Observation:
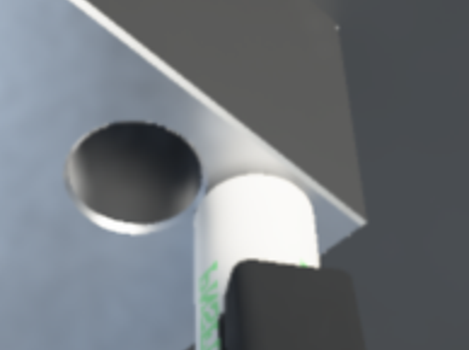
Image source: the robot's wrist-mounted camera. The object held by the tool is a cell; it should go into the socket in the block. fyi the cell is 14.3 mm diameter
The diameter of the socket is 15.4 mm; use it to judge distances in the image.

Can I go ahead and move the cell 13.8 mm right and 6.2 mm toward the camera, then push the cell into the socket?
No. That move goes the wrong way. Swing the cell's rear end 2.6° away from the camera, pivoting on its tip. Move the cell 13.8 mm left and 6.2 mm toward the camera. Then push it straight in.

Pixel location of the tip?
(253, 220)

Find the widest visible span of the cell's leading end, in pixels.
118

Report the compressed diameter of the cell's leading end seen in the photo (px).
91

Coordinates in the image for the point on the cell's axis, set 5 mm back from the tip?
(255, 249)

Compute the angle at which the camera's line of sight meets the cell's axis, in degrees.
41.0

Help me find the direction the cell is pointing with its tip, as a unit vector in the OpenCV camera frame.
[-0.02, -0.80, 0.60]

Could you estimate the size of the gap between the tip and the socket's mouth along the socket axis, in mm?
0.4

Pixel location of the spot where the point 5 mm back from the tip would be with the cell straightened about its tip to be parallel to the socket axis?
(254, 250)

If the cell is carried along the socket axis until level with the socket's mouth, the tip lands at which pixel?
(253, 218)

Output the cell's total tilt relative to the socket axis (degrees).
2.6
